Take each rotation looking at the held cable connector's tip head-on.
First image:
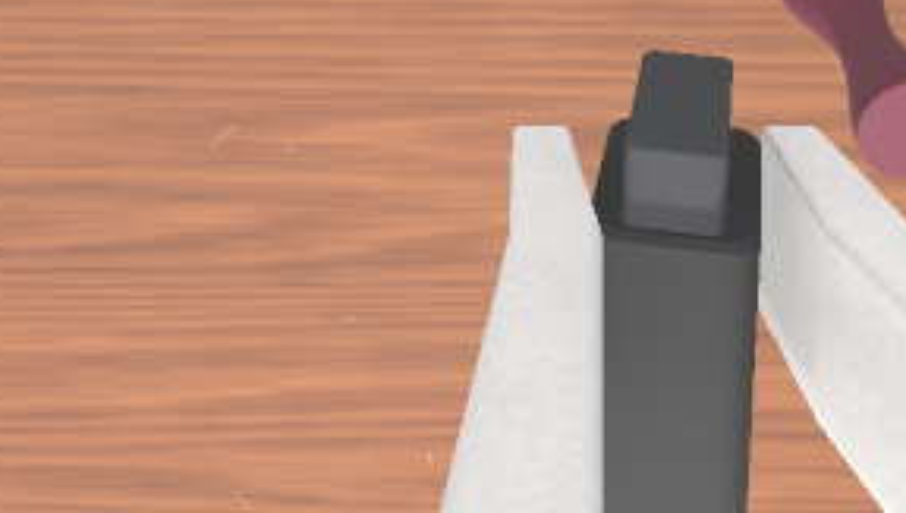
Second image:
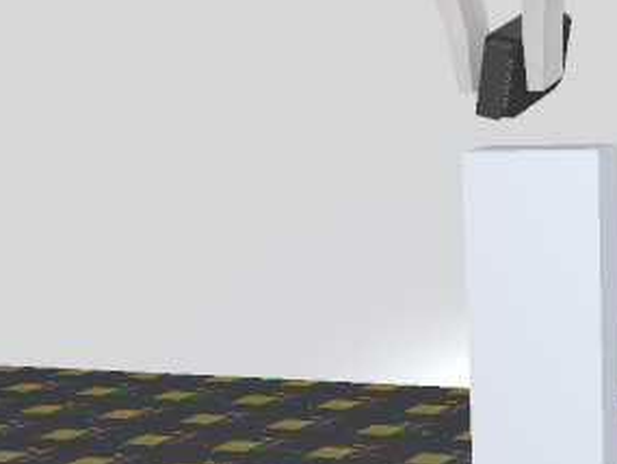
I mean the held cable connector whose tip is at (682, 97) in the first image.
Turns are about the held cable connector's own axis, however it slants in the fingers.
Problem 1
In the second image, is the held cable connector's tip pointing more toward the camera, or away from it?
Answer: Toward

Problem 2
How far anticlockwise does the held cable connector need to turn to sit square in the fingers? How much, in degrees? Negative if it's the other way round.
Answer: 15
